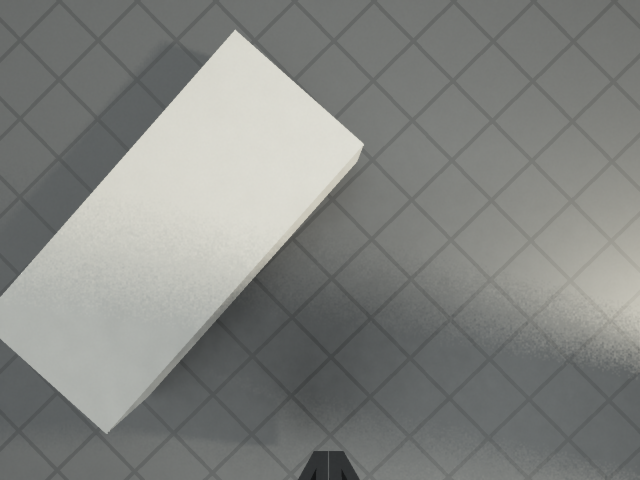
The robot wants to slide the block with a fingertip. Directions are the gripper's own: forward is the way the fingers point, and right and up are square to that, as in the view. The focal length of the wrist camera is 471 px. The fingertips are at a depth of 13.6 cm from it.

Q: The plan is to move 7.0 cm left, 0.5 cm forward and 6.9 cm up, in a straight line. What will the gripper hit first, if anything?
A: The block

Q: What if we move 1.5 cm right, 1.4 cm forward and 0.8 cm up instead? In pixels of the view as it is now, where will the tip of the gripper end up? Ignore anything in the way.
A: (376, 424)

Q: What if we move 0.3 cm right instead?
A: (340, 474)
